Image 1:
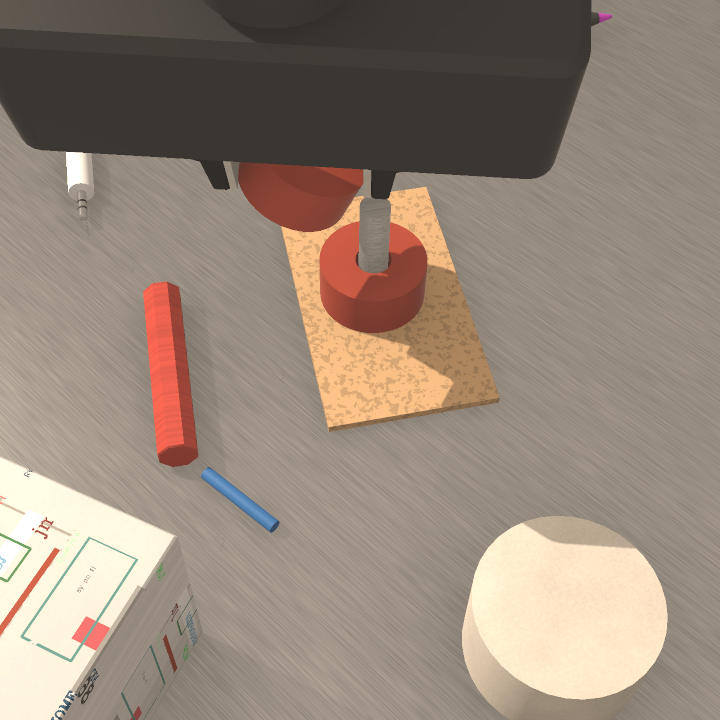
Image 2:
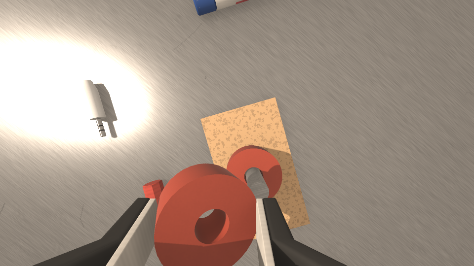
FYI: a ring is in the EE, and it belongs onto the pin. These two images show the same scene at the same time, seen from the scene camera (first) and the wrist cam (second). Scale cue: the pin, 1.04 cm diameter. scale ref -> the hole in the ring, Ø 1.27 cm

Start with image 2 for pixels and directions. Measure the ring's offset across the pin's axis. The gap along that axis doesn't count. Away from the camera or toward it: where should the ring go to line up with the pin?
Toward it
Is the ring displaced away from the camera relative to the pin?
Yes
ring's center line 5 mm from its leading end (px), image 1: (298, 175)
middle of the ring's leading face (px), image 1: (292, 185)
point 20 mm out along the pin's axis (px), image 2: (265, 212)
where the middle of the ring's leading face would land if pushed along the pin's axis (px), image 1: (293, 205)
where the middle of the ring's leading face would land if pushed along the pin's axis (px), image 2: (206, 195)
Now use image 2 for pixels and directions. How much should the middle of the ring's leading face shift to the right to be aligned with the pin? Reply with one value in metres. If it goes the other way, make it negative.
0.0266
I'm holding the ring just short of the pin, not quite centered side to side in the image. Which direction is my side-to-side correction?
Rightward.
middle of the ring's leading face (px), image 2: (202, 204)
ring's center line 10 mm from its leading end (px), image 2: (207, 215)
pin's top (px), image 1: (375, 206)
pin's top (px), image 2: (258, 192)
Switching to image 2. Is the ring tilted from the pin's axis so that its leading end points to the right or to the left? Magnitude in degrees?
23° left
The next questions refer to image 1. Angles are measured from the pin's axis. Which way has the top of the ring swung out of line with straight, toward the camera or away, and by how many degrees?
Toward the camera, 3°
